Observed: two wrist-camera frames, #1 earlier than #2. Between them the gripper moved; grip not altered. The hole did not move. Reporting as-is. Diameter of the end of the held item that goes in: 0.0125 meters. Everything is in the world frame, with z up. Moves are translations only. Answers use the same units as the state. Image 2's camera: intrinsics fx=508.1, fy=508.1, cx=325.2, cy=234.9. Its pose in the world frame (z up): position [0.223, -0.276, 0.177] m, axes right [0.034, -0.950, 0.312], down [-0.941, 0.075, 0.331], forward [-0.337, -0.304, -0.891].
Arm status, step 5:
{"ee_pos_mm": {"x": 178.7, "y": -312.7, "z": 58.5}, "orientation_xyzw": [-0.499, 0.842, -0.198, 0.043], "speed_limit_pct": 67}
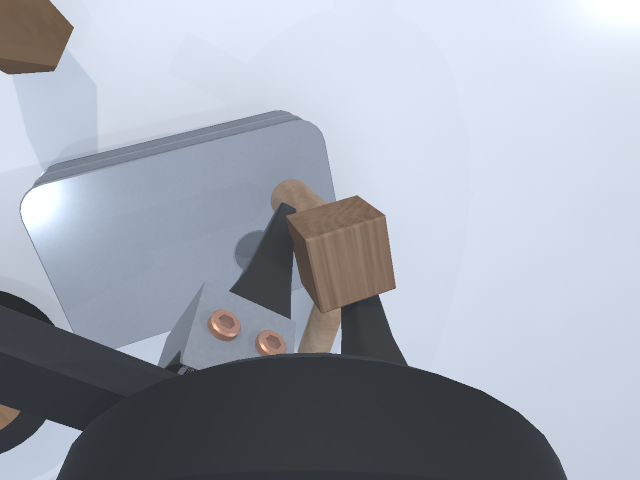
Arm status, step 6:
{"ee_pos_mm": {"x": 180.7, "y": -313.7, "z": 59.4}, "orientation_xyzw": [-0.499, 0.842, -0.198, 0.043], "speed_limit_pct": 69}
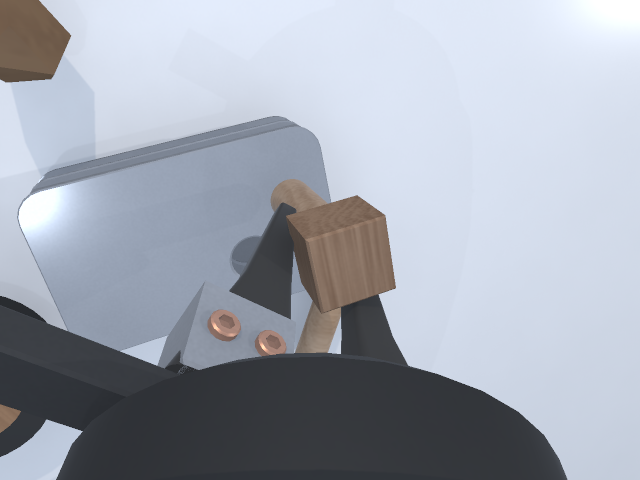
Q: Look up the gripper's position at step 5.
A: {"x": 178.7, "y": -312.7, "z": 58.5}
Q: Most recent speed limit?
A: 69%
